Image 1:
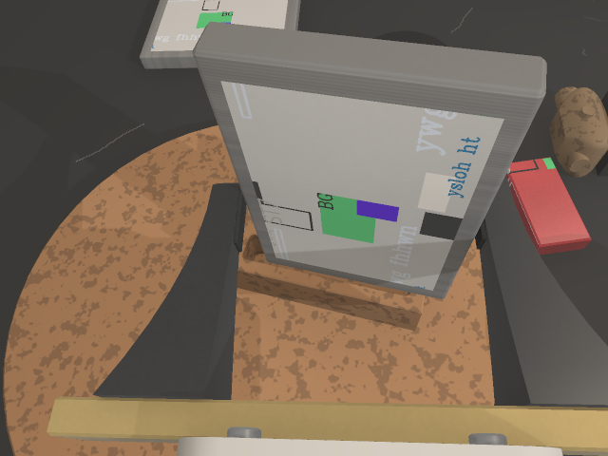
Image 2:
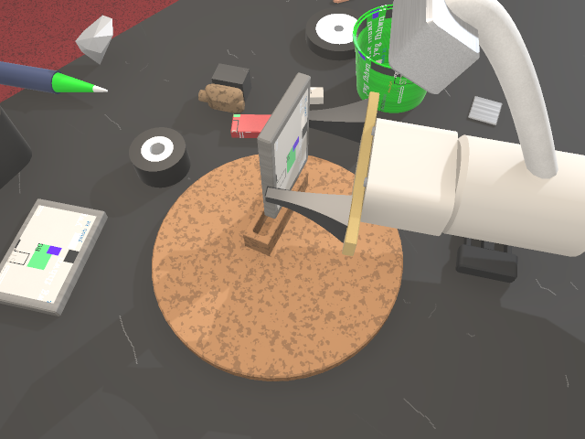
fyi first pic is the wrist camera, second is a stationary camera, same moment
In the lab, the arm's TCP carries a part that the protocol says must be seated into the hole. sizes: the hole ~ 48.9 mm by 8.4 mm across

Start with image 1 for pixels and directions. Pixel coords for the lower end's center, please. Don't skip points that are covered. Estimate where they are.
(354, 268)
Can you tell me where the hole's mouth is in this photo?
(325, 262)
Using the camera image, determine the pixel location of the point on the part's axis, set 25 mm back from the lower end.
(355, 221)
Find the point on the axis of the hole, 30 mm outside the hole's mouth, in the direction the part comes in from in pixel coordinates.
(320, 204)
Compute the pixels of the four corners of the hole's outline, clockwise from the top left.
(250, 233), (414, 268), (409, 295), (240, 257)
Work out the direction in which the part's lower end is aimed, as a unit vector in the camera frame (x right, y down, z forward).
[0.08, 0.49, 0.87]
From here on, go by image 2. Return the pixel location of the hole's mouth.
(276, 201)
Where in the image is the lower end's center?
(286, 186)
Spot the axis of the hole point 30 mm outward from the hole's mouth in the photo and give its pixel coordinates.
(274, 172)
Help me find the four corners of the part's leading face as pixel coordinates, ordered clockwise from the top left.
(298, 157), (306, 160), (274, 218), (265, 214)
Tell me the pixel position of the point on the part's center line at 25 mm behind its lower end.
(286, 161)
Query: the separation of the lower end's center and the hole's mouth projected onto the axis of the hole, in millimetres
6 mm
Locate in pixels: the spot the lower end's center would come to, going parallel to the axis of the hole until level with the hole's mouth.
(287, 192)
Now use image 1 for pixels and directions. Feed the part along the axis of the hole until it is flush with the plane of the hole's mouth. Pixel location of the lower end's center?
(354, 278)
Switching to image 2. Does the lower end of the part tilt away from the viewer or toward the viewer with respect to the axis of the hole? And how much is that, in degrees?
away, 0.6°
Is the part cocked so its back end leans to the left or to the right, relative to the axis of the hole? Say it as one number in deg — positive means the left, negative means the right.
-0.9
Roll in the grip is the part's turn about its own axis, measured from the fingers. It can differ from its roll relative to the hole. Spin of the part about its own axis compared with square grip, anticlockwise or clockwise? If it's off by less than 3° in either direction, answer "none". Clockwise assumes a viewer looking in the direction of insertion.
clockwise
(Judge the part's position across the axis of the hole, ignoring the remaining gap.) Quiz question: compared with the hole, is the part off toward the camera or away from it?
Away from it
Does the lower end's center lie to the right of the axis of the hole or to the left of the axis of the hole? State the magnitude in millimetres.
right, 7 mm
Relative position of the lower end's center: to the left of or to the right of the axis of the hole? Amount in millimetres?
right, 7 mm
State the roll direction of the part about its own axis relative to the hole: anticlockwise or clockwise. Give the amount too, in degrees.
anticlockwise, 0.7°
